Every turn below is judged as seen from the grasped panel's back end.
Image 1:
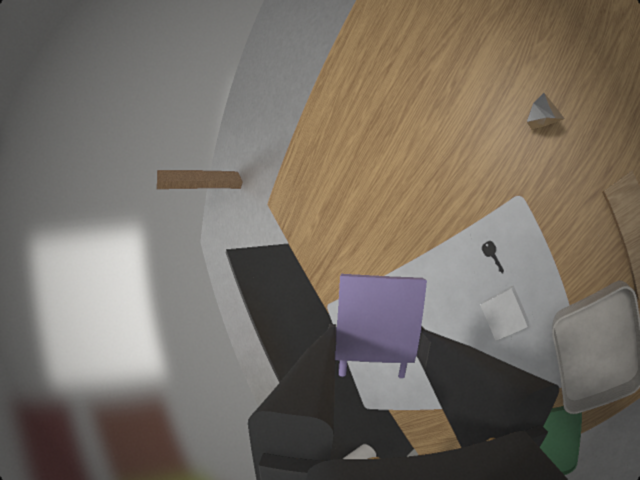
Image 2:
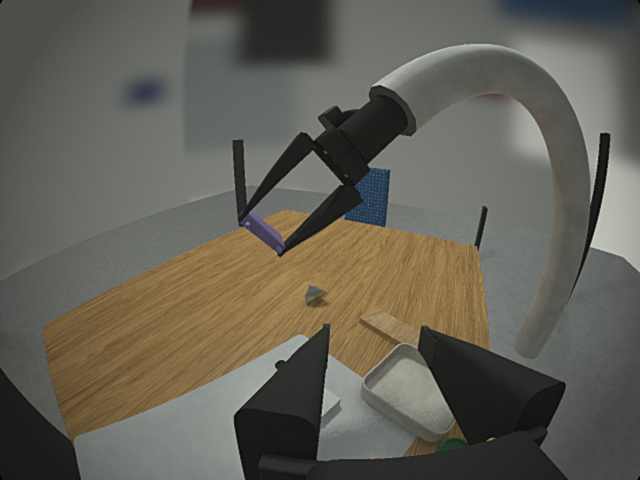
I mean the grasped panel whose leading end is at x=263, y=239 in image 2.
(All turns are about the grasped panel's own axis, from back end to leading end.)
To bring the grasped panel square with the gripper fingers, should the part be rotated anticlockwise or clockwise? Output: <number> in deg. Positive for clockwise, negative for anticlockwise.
-4.2
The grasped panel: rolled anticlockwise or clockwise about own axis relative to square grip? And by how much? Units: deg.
Clockwise, 4.2°
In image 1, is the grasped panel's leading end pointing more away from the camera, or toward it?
Away
